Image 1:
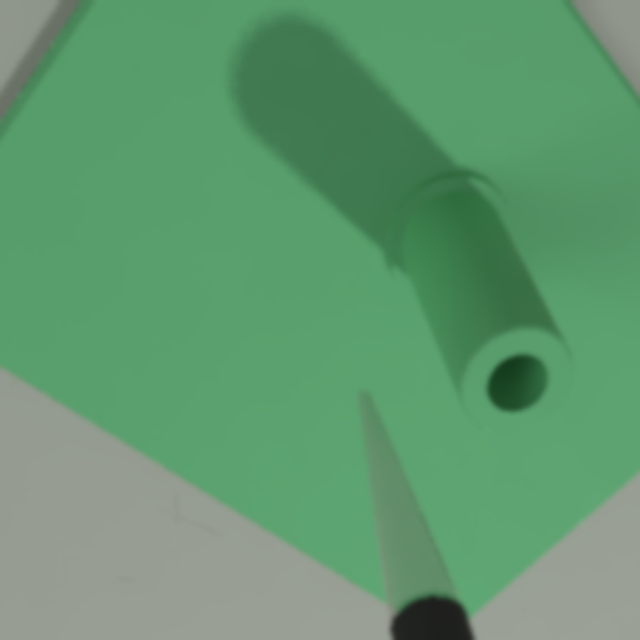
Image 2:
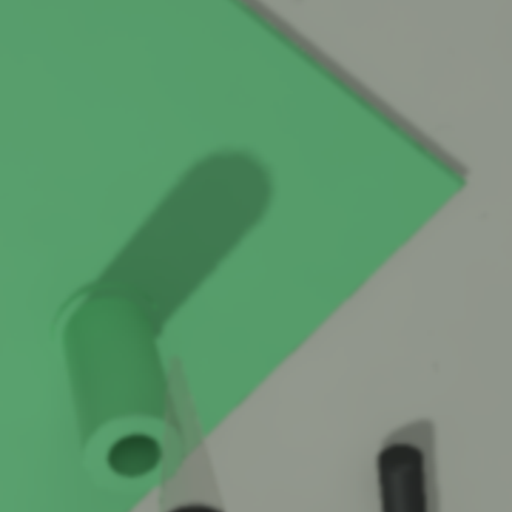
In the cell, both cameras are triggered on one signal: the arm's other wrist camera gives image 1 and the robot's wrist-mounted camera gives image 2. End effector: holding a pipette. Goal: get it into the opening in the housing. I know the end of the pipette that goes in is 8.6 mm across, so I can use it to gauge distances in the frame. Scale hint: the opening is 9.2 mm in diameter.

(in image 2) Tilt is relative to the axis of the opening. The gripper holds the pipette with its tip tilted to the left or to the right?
The tip is tilted to the right.
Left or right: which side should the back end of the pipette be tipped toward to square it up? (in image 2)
Right
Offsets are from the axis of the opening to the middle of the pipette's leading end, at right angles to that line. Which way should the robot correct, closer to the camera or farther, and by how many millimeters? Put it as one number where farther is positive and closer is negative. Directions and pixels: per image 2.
+22.6 mm
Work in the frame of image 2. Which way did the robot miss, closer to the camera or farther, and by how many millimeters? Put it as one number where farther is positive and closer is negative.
-22.6 mm
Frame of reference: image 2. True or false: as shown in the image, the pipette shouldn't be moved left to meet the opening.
False
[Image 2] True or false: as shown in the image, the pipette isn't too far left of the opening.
True
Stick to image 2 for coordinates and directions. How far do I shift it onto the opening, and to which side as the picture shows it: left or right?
9.8 mm to the left
